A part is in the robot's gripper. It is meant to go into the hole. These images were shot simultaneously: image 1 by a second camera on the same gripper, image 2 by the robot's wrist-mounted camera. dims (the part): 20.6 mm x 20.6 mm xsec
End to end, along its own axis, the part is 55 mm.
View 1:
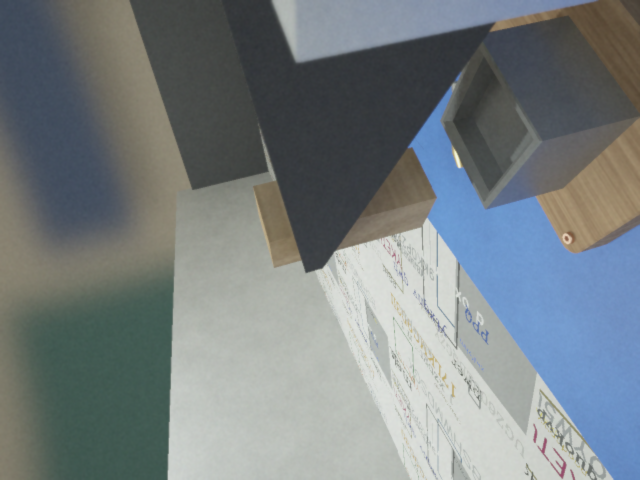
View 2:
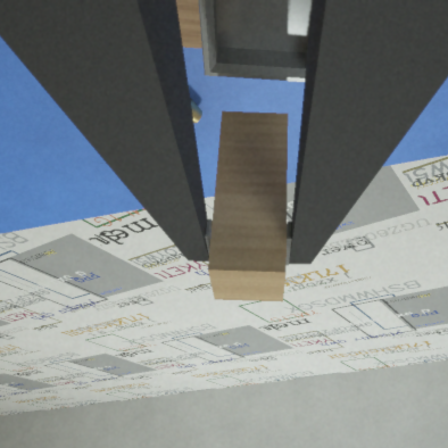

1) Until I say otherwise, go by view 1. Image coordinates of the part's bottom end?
(417, 188)

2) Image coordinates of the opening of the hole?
(480, 129)

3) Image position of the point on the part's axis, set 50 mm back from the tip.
(278, 224)

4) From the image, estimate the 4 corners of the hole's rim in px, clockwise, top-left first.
(477, 56), (526, 138), (483, 193), (447, 122)

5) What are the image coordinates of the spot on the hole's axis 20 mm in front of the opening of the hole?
(417, 144)

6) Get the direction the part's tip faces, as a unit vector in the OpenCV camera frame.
[0.95, -0.26, 0.15]

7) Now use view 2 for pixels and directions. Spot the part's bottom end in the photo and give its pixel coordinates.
(255, 134)

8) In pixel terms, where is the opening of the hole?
(262, 32)

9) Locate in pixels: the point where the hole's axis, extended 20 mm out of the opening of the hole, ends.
(260, 83)

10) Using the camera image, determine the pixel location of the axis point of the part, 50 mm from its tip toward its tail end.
(248, 271)

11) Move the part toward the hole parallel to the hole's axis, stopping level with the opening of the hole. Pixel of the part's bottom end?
(256, 107)

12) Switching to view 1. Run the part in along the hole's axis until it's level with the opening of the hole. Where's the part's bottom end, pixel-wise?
(448, 180)

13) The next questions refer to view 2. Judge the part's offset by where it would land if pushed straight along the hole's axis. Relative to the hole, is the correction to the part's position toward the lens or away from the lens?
Toward the lens

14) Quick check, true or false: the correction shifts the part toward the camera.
True

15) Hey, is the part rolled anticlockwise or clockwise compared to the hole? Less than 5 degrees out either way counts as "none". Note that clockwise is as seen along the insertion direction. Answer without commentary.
none

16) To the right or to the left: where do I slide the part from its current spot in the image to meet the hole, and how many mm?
To the right, 0.8 mm

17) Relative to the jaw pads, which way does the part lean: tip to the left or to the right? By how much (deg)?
0 degrees

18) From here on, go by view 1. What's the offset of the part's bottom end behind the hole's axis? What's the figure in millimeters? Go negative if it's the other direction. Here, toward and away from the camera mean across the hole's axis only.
26.7
